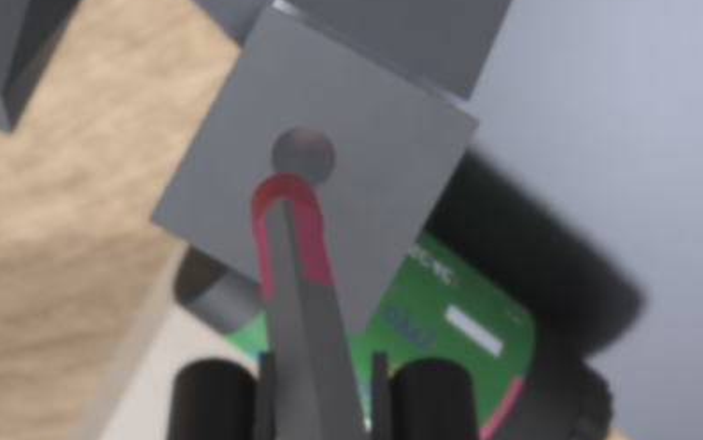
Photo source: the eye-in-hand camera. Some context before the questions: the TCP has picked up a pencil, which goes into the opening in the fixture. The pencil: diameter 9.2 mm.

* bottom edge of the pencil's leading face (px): (283,228)
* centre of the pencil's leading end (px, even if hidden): (284,203)

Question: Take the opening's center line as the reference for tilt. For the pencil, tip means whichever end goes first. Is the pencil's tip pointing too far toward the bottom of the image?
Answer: No

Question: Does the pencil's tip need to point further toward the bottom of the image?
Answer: Yes
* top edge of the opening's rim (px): (303,126)

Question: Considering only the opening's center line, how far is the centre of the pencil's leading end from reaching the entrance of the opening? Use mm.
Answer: Can't tell exactly when looking along the axis: roughly 5 to 26 mm. A look from the side would settle it.
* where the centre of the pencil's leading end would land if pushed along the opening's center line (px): (292,176)

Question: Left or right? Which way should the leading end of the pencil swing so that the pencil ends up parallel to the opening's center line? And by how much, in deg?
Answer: 6.9° right
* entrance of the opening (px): (303,159)
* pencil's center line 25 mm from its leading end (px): (296,279)

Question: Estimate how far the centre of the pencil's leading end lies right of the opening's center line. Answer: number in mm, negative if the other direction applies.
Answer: -1.5

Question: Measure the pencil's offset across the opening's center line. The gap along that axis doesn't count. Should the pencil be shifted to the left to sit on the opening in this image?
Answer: No
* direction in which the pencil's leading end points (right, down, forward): [-0.09, -0.22, 0.97]
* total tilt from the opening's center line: 11.9°
